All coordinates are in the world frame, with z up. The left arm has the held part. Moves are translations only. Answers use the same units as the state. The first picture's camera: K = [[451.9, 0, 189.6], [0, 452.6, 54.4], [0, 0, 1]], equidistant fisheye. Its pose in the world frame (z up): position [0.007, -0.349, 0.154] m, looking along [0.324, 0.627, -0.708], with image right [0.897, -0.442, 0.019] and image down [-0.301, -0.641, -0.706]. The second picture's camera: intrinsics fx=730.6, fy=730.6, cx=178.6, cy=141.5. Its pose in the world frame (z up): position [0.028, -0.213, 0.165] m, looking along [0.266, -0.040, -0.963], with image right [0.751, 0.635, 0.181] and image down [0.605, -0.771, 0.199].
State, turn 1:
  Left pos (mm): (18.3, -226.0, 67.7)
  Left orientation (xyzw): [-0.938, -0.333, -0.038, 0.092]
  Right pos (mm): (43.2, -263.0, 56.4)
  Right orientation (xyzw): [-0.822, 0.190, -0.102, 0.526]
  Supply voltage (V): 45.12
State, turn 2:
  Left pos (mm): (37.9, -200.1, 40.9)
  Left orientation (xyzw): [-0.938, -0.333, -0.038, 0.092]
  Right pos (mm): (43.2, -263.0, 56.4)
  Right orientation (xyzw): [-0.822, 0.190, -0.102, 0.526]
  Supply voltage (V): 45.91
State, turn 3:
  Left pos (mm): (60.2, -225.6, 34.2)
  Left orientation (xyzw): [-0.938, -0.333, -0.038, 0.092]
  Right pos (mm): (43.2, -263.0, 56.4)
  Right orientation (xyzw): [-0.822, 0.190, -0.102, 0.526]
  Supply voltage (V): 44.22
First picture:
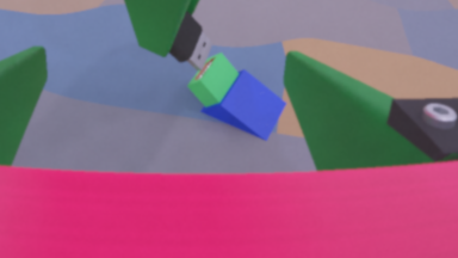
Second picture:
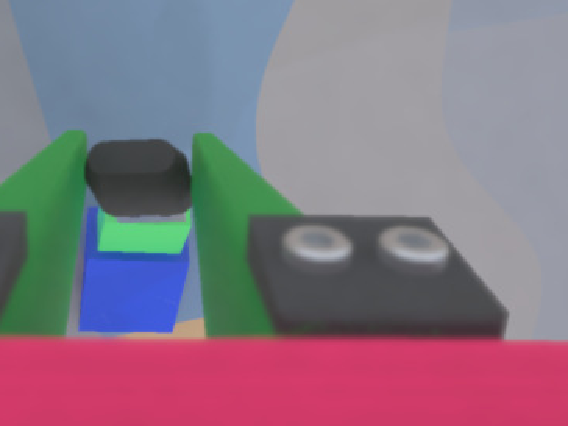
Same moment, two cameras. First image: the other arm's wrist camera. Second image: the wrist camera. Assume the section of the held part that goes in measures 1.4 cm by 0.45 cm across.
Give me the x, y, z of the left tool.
(60.2, -225.6, 34.2)
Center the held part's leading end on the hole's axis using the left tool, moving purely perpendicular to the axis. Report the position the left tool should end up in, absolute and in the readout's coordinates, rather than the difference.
(58.4, -223.0, 30.7)
